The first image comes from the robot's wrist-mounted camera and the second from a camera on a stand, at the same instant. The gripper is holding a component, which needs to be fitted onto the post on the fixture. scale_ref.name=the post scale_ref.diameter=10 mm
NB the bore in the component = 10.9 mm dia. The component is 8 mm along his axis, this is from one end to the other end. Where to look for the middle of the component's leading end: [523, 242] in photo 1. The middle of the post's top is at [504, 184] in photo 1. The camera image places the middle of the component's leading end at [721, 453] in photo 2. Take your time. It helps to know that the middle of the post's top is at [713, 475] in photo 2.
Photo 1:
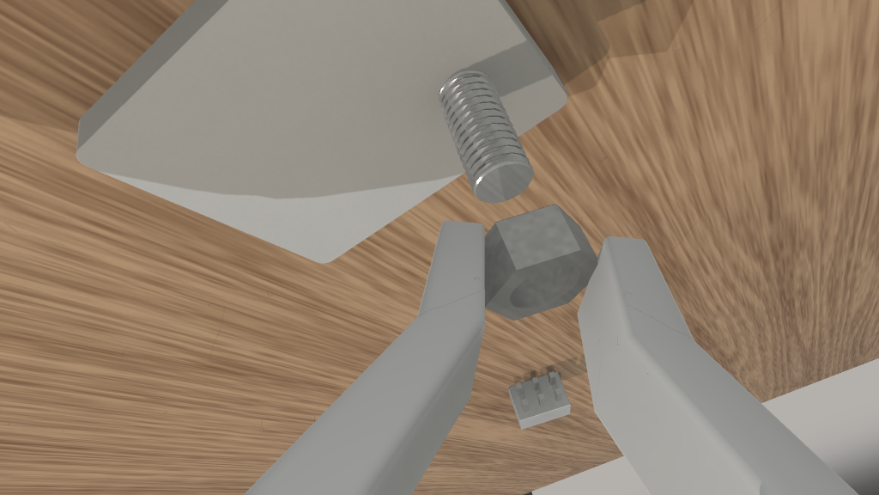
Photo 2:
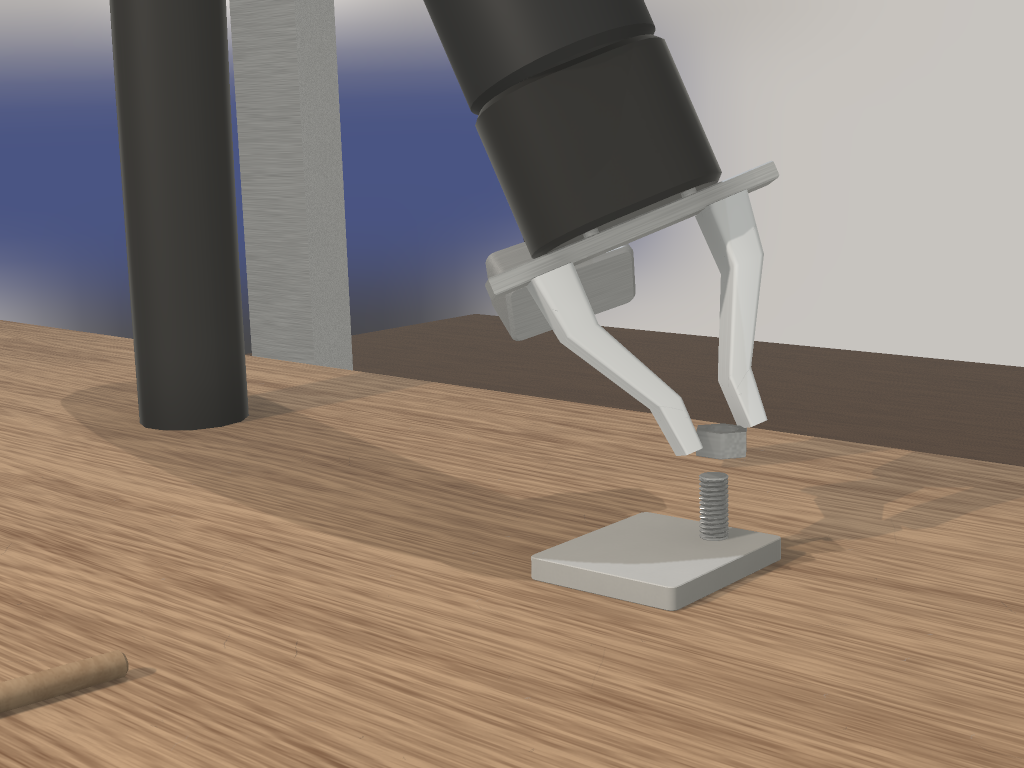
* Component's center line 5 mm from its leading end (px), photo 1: [535, 268]
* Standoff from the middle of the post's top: 8 mm
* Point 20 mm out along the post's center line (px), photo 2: [713, 416]

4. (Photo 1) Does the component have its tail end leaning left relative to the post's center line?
No

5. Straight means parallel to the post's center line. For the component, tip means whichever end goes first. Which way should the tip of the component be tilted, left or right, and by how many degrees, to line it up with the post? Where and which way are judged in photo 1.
Right, 2 degrees
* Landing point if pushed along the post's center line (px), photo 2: [721, 478]
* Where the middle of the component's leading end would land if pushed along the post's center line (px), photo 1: [506, 201]
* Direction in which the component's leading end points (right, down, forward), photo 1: [-0.29, -0.80, 0.53]

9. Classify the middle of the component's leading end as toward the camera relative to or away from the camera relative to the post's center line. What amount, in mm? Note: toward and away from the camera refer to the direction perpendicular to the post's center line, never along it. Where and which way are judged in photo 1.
5 mm away

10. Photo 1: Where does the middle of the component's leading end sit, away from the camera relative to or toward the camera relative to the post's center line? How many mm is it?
5 mm away
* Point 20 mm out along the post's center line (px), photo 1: [551, 295]
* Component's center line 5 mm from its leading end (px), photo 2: [721, 439]

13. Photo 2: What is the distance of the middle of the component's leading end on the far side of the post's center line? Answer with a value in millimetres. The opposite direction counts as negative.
-4

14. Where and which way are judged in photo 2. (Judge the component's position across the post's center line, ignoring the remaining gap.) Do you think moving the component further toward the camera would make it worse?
Yes
